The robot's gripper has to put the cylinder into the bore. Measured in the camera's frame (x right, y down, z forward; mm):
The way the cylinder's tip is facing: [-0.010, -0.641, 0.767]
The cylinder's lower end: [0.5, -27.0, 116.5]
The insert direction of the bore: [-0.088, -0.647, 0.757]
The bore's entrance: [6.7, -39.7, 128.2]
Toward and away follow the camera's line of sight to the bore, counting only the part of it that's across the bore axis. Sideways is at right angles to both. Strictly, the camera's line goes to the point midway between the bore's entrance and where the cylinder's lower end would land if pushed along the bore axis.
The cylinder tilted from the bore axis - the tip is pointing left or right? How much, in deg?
right, 4°
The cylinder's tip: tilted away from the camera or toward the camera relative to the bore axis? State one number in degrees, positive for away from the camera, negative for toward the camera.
2
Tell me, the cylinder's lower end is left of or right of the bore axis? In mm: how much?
left, 8.0 mm
